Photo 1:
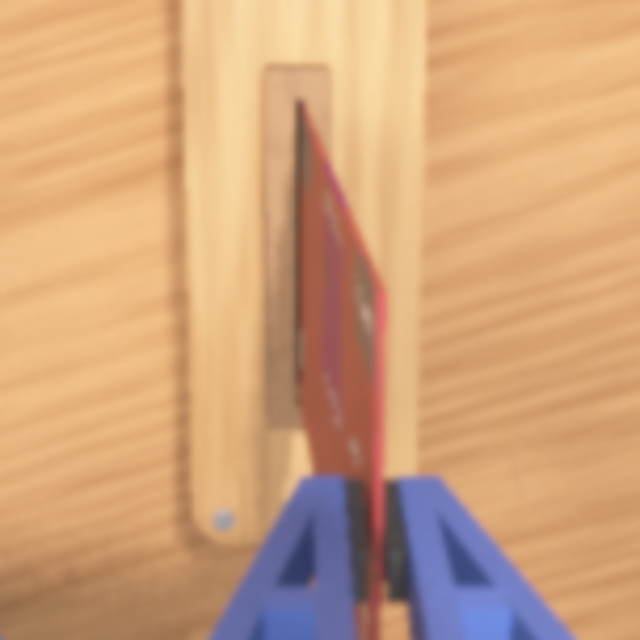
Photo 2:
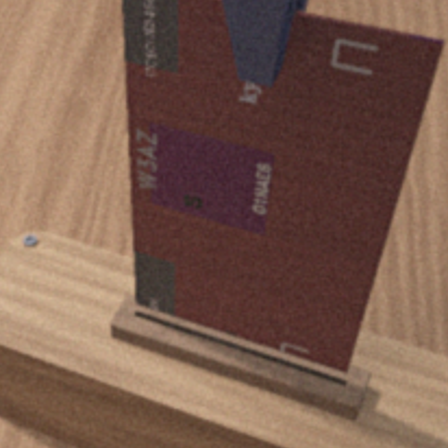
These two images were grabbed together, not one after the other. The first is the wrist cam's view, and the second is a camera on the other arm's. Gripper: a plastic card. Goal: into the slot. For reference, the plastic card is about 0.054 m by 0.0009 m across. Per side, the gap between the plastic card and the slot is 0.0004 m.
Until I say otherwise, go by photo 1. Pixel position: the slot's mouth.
(299, 256)
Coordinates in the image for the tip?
(303, 263)
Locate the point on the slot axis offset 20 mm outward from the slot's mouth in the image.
(311, 298)
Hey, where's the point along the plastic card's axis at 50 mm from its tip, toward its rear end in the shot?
(337, 392)
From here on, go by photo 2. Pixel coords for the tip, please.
(237, 336)
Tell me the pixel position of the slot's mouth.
(236, 346)
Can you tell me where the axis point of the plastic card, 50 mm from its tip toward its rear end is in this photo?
(255, 178)
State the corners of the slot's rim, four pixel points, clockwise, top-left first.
(138, 311), (344, 379), (342, 385), (135, 316)
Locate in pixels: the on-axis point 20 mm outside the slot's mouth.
(242, 293)
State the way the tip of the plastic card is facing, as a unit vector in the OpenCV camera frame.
[0.04, 0.63, 0.78]
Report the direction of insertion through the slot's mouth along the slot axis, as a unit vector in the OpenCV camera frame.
[0.04, 0.63, 0.77]
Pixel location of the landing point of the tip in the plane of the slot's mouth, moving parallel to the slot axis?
(236, 346)
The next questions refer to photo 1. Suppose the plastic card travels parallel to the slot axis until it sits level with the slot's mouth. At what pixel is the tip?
(301, 255)
